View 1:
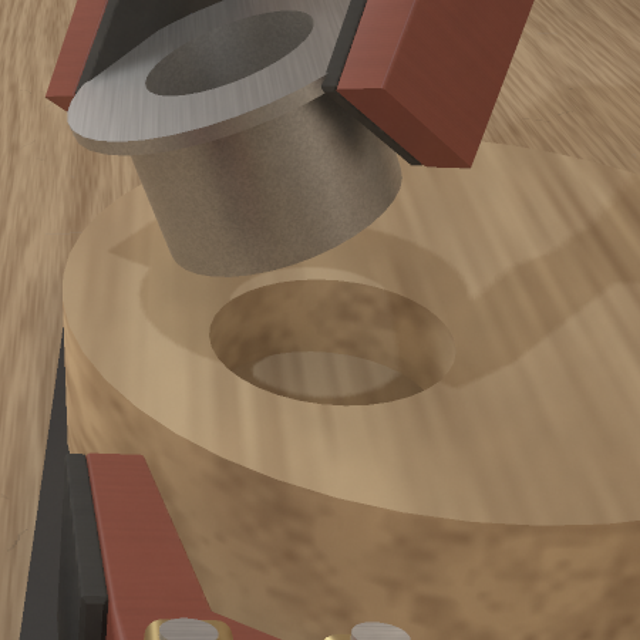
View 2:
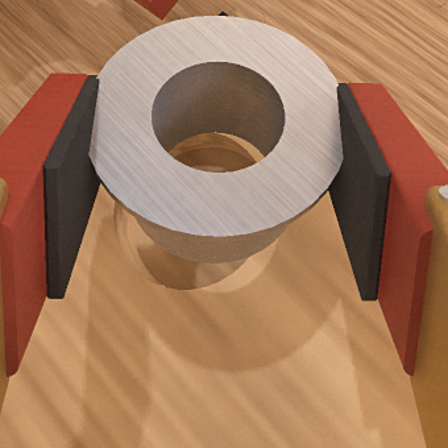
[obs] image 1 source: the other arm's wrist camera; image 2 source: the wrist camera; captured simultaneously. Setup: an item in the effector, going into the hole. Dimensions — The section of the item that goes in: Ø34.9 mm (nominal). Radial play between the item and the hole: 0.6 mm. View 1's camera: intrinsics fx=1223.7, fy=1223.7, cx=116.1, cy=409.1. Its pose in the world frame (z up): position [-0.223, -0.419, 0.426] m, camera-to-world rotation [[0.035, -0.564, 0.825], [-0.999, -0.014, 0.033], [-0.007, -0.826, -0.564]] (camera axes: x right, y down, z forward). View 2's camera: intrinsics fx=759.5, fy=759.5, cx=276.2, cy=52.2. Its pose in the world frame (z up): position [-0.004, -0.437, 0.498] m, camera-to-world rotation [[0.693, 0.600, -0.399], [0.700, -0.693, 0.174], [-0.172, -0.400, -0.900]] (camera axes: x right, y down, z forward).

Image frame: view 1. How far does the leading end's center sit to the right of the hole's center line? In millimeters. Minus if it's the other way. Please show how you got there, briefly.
Leading end at [282, 208], hole at [331, 337]
Gap along the axis ≈ 17.7 mm
Pushed straight in, it lands at [274, 314]
Its miss has a component of 58.2 px to the left
Scale that way ≈ 6.69 px/mm
Offset = 58.2 / 6.69 = 8.7 mm
So: -8.7
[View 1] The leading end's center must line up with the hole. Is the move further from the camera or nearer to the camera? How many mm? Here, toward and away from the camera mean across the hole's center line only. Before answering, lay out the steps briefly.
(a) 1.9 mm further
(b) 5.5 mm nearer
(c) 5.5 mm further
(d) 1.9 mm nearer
View 1: leading end at [282, 208], hole at [331, 337]
View 2: leading end at [214, 182], hole at [189, 206]
Let g be the gap along the axis, d the offset away from view 1's camera, and s the offset to the right in view 1
s ≈ -8.7 mm
In view 1 it looks 17.9 mm out along the axis: 0.86 g + 0.51 d + 0.01 s = 17.9
In view 2 it looks -0.9 mm out along the axis: 0.35 g - 0.9 d + 0.24 s = -0.9
Solving: g = 17.6 mm, d = 5.5 mm
So: b
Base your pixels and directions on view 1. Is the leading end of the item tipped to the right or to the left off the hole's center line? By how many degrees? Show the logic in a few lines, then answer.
Leading end at [282, 208]
20 mm back along its center line: [238, 83]
If it were straight, that would be at [292, 73]
The difference has a component of 53.0 px to the left
At about 7.37 px/mm, that's 53.0 / 7.37 = 7.2 mm
Its tail end leans asin(7.2 / 20) = 21° that way, so its leading end points to the right
So: 21 degrees right
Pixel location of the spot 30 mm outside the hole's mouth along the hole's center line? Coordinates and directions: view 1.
[351, 146]
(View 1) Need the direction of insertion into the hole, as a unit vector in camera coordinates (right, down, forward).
[0.01, 0.83, 0.56]
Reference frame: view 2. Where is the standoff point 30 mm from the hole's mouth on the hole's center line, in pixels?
[146, 172]
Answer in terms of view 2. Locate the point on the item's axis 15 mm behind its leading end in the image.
[217, 142]
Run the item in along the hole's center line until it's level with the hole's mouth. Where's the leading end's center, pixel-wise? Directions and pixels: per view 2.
[234, 201]
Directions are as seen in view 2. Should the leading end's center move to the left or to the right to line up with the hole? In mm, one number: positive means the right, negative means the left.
-10.3
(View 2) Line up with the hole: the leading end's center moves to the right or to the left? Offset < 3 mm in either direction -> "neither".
Left
